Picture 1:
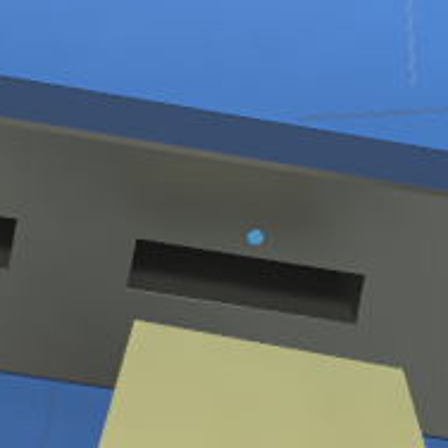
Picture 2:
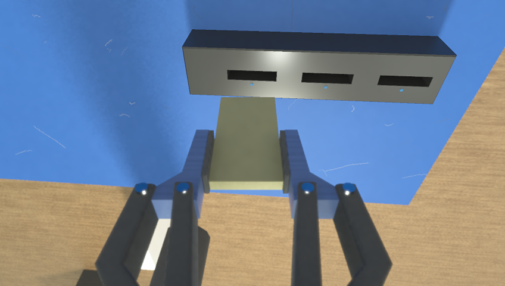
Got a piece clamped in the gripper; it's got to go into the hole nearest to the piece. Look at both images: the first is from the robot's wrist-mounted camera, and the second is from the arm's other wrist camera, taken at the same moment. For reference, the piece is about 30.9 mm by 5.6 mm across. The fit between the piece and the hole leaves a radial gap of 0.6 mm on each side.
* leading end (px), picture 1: (264, 368)
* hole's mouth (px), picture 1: (246, 282)
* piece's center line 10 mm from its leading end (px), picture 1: (264, 407)
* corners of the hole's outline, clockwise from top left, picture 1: (136, 239), (365, 275), (355, 324), (127, 288)
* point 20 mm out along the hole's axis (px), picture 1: (257, 339)
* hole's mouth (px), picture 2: (251, 75)
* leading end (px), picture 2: (247, 101)
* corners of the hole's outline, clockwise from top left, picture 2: (227, 70), (276, 71), (276, 81), (227, 79)
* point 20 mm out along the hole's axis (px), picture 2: (249, 92)
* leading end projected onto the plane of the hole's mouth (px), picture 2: (251, 76)
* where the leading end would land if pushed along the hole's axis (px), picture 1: (248, 279)

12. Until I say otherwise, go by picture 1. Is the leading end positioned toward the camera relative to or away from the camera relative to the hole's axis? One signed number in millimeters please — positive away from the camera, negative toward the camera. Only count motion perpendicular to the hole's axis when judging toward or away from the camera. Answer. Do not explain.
0
